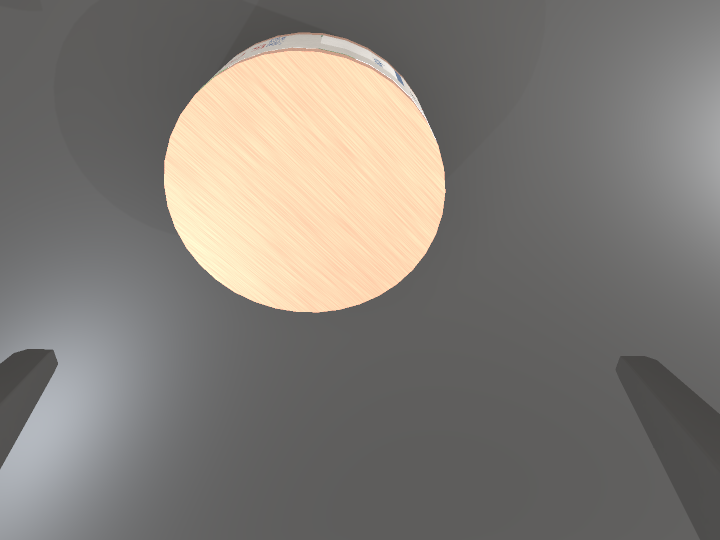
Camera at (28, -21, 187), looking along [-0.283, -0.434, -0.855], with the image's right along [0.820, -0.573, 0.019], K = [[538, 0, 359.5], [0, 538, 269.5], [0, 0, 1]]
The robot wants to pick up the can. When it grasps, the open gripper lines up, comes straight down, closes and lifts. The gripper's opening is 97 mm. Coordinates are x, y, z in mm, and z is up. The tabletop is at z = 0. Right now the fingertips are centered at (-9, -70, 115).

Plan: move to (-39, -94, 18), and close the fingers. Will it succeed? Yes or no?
No

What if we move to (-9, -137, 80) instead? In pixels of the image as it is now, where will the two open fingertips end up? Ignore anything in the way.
(310, 423) and (649, 425)

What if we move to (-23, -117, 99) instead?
(205, 459) and (601, 461)

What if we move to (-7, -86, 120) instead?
(127, 422) and (672, 426)

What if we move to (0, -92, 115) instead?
(186, 409) and (705, 413)
